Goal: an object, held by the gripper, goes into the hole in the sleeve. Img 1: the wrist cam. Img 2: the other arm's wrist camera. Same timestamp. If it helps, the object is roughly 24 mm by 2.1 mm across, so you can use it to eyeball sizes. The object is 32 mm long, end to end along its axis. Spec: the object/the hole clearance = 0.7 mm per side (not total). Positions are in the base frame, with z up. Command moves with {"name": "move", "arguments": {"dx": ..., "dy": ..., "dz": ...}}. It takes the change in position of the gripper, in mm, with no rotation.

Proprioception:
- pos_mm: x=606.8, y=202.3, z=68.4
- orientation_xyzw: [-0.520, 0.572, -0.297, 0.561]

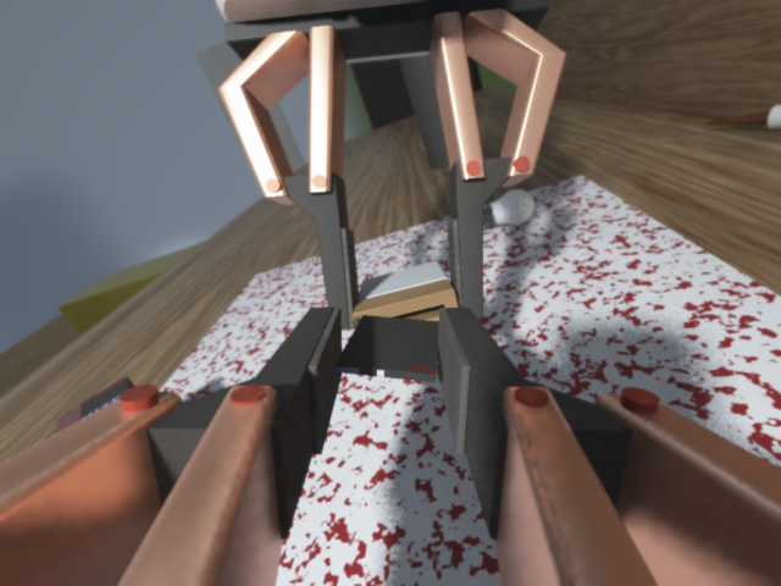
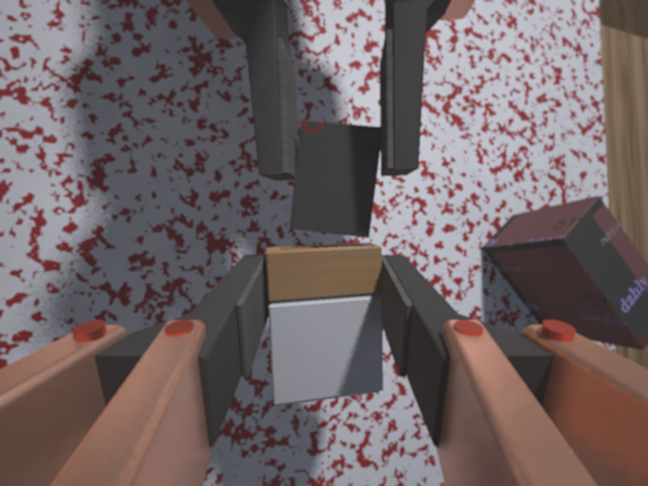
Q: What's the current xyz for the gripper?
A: x=606.8, y=202.3, z=68.4

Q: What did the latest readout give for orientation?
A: [-0.520, 0.572, -0.297, 0.561]

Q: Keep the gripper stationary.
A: {"name": "move", "arguments": {"dx": 0.0, "dy": 0.0, "dz": 0.0}}
